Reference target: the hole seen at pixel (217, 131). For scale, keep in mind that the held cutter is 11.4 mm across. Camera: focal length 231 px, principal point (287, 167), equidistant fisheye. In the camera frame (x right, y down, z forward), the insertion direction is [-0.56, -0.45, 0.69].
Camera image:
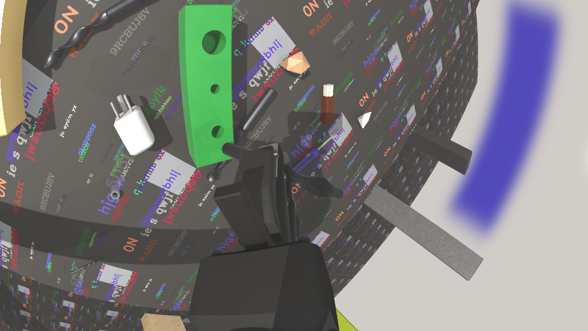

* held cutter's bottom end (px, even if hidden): (226, 148)
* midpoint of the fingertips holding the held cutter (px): (274, 164)
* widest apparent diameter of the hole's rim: 14 px
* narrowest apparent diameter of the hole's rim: 12 px
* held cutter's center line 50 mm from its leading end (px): (257, 161)
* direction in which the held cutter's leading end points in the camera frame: [-0.66, -0.25, 0.70]
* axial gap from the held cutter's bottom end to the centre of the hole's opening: 5.6 mm
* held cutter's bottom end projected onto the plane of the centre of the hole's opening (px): (224, 146)
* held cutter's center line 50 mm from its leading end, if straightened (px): (251, 174)
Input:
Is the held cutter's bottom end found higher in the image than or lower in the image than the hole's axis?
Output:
lower
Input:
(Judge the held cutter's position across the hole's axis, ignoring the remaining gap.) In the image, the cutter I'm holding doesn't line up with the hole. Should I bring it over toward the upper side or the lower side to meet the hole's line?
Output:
upper
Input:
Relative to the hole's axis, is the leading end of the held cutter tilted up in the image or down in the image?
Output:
down
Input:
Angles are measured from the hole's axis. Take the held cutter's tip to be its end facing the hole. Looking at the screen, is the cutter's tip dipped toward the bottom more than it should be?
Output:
Yes
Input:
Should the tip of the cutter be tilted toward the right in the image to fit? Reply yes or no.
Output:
yes
